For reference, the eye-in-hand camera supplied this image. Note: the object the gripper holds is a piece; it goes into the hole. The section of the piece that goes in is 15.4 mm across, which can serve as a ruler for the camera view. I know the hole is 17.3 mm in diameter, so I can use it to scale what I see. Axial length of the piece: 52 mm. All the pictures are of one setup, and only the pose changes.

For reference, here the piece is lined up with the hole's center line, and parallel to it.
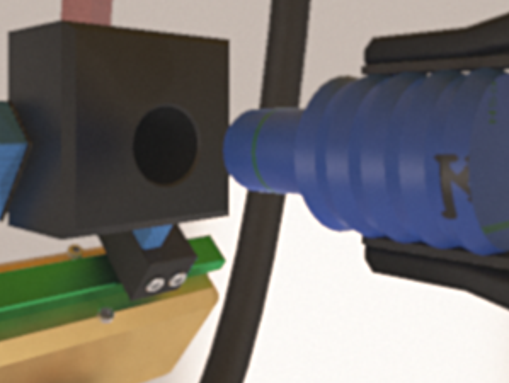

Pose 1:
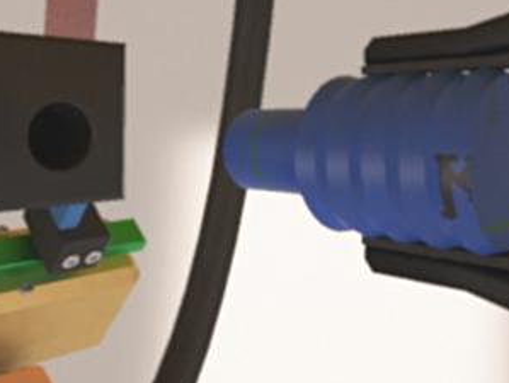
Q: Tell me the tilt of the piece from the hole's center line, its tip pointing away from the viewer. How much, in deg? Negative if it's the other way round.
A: 1
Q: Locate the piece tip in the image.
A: (252, 149)
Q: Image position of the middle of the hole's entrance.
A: (62, 136)
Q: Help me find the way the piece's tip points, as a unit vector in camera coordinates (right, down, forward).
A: [-0.72, 0.00, 0.70]

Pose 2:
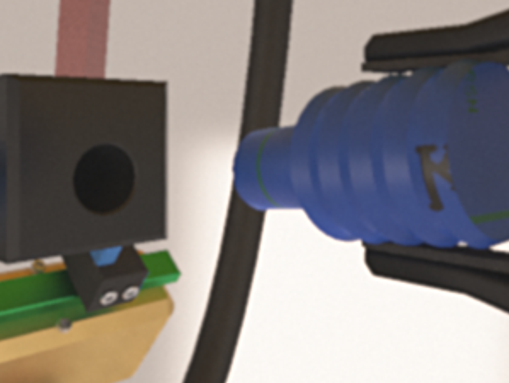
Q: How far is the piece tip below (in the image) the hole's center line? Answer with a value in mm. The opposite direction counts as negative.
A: -5
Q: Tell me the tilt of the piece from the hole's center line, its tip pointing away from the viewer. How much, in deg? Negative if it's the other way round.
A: 6
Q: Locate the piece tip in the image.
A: (262, 169)
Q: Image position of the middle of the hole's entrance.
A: (106, 178)
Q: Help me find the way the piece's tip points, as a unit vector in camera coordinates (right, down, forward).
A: [-0.64, 0.11, 0.76]

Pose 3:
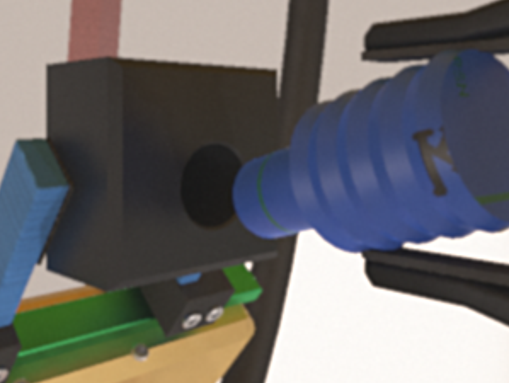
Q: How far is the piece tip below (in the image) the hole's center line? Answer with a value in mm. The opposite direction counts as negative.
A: 1
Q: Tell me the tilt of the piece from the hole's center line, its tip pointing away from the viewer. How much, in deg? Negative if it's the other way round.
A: 7
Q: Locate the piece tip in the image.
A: (264, 198)
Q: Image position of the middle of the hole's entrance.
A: (216, 185)
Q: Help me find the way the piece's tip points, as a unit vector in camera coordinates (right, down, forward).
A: [-0.63, 0.26, 0.73]

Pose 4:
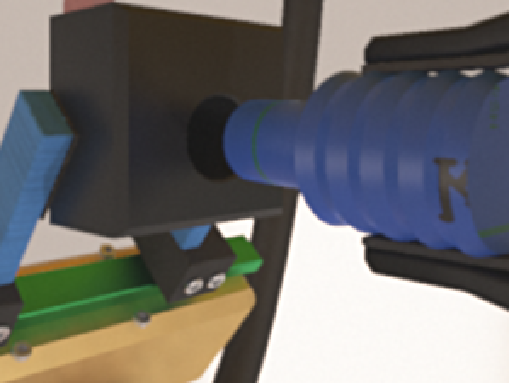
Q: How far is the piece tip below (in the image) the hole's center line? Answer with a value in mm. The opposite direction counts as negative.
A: 0
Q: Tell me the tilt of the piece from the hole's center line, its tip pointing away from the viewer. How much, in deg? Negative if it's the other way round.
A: 0
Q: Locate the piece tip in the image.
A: (253, 139)
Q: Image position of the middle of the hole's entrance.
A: (221, 137)
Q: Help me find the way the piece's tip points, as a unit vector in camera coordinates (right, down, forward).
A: [-0.71, -0.05, 0.70]

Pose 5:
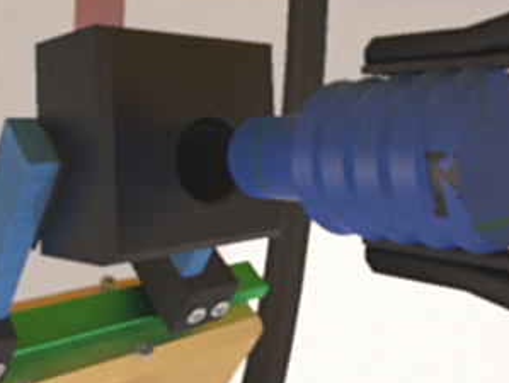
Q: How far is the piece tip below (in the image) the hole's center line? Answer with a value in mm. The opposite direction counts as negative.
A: 0
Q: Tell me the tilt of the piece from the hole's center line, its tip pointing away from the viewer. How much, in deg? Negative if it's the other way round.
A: 2
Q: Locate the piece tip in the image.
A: (258, 156)
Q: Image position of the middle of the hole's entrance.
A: (212, 159)
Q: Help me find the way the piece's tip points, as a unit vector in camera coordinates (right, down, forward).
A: [-0.67, 0.04, 0.74]
